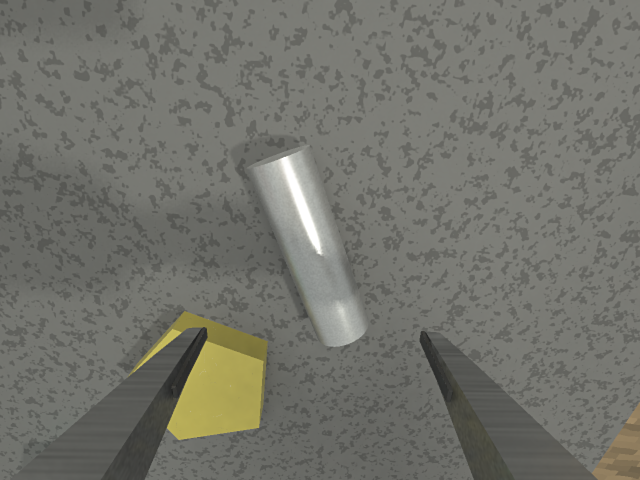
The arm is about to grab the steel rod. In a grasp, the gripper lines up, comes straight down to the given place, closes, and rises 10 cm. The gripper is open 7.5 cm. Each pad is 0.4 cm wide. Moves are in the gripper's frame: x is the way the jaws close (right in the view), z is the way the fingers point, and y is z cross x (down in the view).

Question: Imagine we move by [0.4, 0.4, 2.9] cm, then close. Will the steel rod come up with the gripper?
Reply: No

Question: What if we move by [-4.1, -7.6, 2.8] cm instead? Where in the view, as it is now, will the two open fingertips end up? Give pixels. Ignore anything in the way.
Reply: [91, 96] and [308, 102]

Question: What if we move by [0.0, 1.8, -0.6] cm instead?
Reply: [206, 385] and [418, 389]

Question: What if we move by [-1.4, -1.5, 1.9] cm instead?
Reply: [183, 268] and [376, 272]

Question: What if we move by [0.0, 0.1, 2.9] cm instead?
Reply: [228, 292] and [400, 295]

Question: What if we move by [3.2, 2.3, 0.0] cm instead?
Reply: [298, 383] and [495, 386]

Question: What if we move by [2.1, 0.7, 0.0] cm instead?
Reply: [267, 348] and [474, 352]

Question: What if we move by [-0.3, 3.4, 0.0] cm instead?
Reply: [208, 403] and [400, 406]

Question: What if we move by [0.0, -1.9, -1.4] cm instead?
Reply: [185, 307] and [442, 312]
